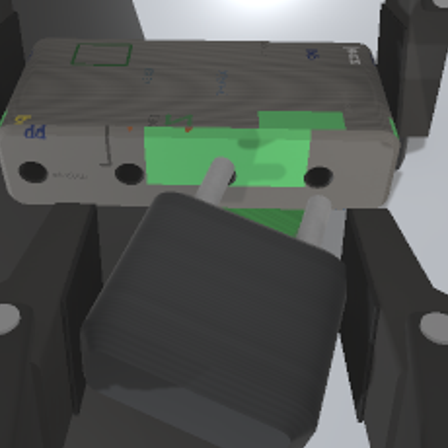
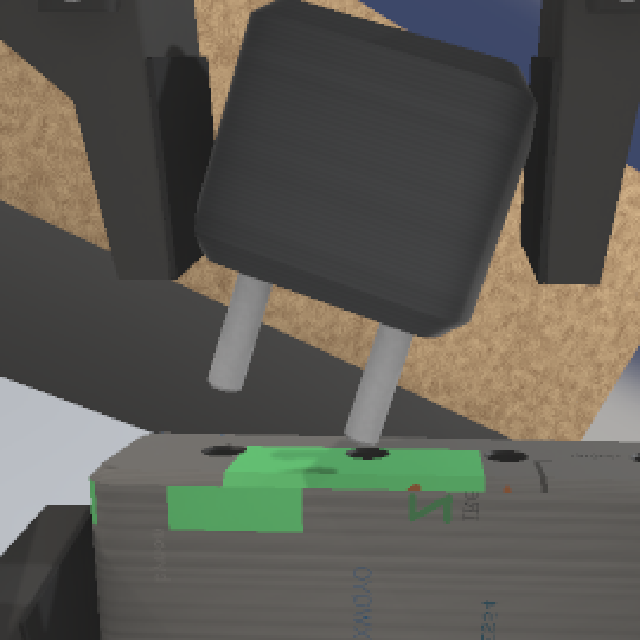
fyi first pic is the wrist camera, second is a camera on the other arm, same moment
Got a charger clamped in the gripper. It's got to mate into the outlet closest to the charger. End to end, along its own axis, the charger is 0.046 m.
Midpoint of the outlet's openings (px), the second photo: (295, 451)
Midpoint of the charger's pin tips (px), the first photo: (272, 182)
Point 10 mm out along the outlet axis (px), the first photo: (272, 213)
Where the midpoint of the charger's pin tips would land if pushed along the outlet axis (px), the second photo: (291, 460)
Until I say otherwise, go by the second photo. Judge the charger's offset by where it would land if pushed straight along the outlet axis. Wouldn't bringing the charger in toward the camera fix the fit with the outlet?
No
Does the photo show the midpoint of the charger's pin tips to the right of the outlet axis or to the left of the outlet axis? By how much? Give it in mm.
1 mm left
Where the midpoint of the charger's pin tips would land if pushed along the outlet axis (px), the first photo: (270, 161)
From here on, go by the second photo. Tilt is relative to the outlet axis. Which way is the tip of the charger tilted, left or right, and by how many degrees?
Left, 18 degrees
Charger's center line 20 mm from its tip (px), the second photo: (338, 260)
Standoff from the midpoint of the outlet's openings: 6 mm
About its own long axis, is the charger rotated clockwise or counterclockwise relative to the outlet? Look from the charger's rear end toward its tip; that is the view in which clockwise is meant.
Clockwise
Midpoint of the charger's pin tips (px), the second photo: (290, 414)
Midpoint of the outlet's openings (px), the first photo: (270, 176)
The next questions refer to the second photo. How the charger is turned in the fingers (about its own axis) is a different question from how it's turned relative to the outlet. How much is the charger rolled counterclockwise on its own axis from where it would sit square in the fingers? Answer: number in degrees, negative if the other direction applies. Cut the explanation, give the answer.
-11
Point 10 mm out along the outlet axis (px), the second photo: (294, 377)
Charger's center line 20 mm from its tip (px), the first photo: (240, 264)
